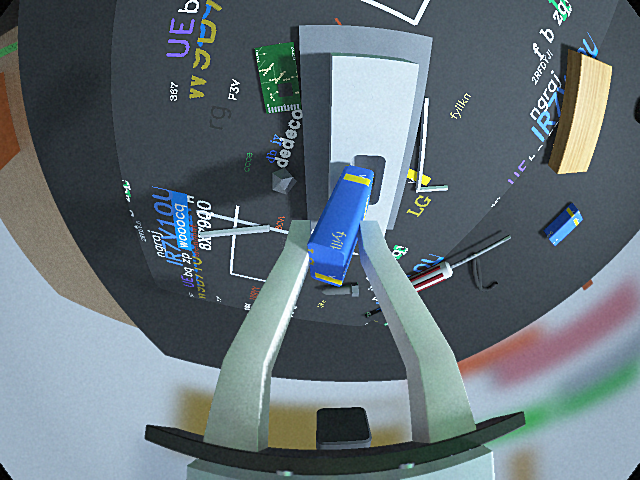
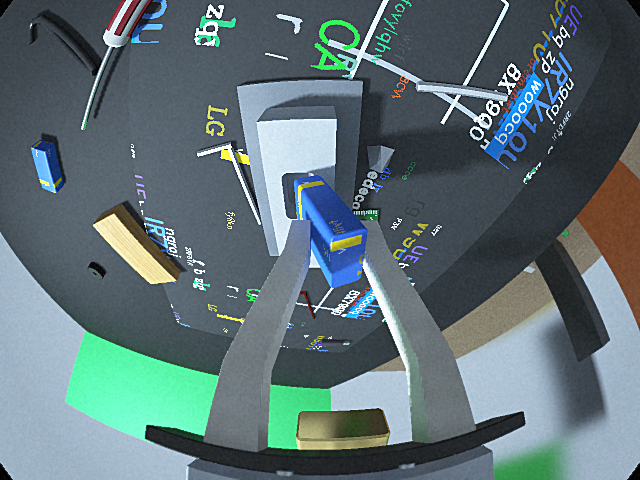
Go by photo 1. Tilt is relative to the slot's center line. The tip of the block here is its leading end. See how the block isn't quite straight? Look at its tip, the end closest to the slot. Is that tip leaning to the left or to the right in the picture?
Right
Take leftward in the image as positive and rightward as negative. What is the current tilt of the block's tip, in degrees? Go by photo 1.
-21°
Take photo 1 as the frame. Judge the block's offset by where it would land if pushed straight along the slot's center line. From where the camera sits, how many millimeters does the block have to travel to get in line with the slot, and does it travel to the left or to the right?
6.0 mm, to the right
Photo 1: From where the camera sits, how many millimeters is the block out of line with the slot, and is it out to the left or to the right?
6.0 mm, to the left
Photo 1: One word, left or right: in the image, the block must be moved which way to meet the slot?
right
